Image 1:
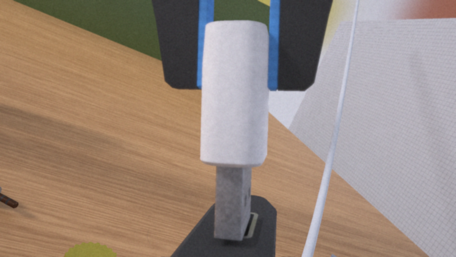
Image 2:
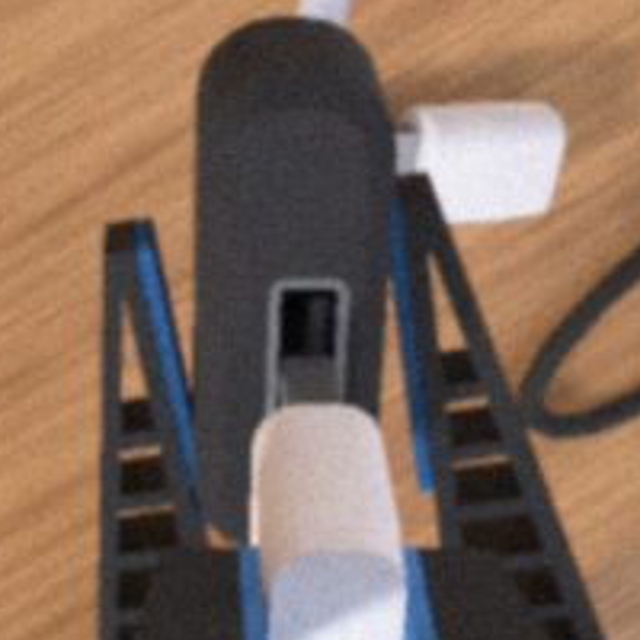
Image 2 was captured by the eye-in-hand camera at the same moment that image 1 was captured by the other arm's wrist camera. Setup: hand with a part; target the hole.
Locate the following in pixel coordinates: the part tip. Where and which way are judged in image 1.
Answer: (233, 227)

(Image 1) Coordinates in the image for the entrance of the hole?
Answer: (238, 223)

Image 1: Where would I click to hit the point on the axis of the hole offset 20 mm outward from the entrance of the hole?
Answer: (241, 120)

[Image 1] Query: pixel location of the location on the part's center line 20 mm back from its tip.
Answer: (237, 113)

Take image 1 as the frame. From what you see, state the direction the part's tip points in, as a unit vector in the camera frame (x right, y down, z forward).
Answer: [-0.03, 1.00, 0.06]

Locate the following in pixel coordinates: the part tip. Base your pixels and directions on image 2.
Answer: (304, 418)

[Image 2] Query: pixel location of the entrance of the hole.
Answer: (306, 355)

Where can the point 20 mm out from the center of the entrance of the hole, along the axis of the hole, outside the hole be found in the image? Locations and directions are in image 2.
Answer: (323, 469)

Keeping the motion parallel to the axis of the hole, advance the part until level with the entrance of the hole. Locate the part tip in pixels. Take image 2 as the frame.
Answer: (303, 412)

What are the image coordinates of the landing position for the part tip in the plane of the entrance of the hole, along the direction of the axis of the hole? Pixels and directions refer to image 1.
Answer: (233, 233)

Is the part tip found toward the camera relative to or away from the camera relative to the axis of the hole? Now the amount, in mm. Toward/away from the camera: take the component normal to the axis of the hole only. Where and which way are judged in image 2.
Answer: 5.4 mm away

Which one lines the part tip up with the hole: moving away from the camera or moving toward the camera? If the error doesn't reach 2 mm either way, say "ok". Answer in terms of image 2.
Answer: Toward

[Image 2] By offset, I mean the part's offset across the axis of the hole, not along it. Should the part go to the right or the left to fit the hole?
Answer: It should go to the right.
